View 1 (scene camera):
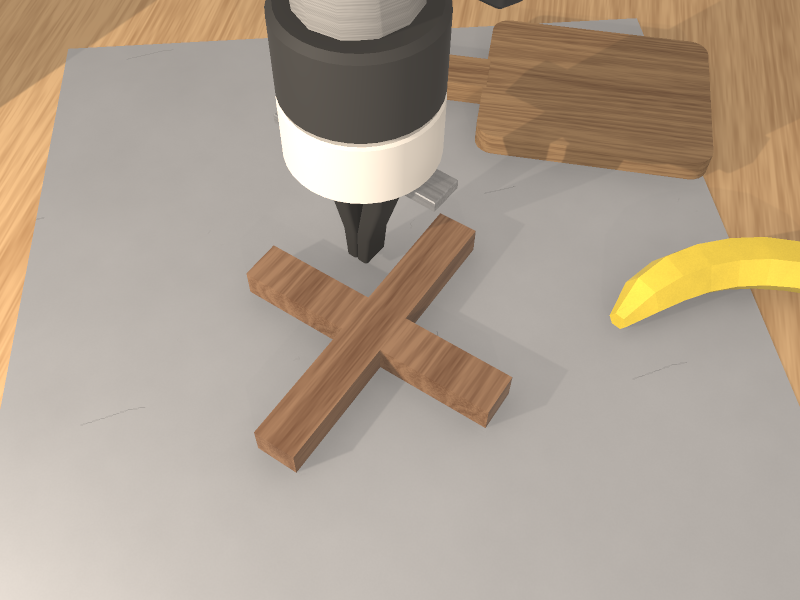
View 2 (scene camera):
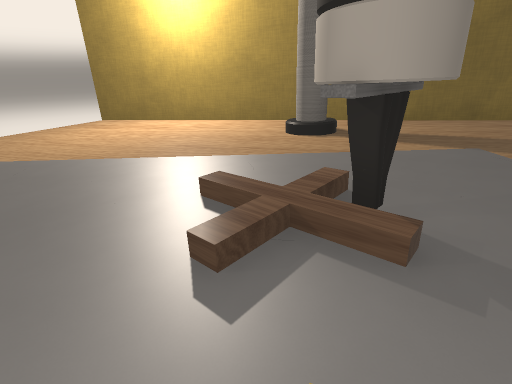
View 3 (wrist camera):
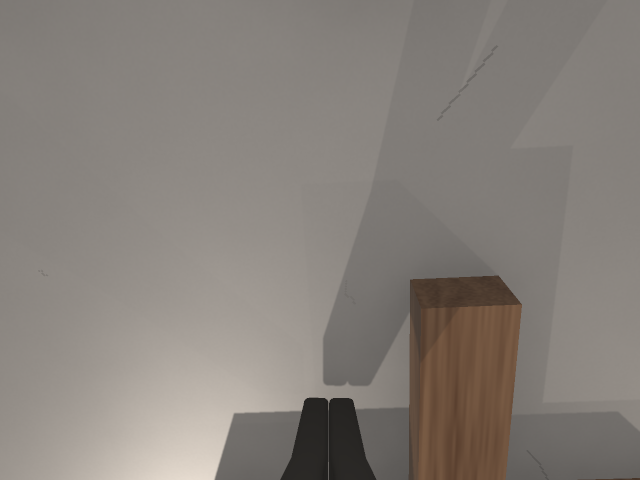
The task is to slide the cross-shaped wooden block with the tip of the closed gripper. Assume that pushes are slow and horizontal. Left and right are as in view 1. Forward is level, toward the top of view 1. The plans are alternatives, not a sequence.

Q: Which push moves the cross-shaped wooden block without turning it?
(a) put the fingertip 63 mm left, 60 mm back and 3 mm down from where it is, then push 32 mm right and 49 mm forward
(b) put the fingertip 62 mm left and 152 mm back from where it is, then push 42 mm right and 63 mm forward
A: (b)

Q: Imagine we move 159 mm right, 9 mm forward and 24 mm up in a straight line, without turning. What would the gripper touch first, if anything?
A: The cross-shaped wooden block

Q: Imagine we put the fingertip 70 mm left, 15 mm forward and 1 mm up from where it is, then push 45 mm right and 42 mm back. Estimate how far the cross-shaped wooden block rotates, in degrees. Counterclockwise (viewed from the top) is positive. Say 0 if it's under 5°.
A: 0

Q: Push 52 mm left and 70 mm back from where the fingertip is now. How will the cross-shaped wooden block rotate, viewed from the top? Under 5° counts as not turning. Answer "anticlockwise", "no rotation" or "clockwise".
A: anticlockwise

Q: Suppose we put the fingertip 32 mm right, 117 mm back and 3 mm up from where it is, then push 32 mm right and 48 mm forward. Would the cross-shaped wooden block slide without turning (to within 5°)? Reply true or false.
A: false

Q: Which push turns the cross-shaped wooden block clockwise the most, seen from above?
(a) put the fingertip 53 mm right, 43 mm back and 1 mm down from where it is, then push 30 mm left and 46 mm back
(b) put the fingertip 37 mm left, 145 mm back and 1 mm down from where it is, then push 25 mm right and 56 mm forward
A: (a)

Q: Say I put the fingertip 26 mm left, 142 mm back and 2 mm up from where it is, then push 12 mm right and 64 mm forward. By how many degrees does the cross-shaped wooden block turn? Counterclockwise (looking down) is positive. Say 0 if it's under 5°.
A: -16

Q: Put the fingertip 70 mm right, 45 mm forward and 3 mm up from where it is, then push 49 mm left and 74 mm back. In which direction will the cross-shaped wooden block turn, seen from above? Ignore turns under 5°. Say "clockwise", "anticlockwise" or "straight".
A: straight

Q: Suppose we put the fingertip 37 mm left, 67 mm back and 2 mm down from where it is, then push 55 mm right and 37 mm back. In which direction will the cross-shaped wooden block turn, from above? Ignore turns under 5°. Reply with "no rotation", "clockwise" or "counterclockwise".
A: counterclockwise

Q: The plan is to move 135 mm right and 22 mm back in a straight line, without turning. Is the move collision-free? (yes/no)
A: no

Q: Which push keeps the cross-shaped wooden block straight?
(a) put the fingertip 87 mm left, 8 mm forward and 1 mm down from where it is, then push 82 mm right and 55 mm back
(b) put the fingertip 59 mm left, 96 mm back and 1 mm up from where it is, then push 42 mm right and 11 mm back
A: (a)

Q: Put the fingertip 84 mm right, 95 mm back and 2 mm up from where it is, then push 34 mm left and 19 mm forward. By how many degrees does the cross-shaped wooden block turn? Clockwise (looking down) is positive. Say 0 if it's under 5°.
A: 0

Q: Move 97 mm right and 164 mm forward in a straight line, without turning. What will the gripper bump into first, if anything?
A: The cutting board

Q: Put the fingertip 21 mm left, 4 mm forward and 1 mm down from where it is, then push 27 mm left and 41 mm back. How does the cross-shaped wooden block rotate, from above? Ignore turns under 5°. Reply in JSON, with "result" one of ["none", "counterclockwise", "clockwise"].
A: {"result": "counterclockwise"}

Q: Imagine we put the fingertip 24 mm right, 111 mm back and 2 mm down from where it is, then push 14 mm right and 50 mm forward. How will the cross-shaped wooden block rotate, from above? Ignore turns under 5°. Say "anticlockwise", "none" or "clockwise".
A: anticlockwise

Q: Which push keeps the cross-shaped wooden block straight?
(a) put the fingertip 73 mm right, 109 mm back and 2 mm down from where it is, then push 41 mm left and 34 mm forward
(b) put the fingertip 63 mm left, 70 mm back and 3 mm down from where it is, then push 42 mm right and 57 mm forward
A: (a)
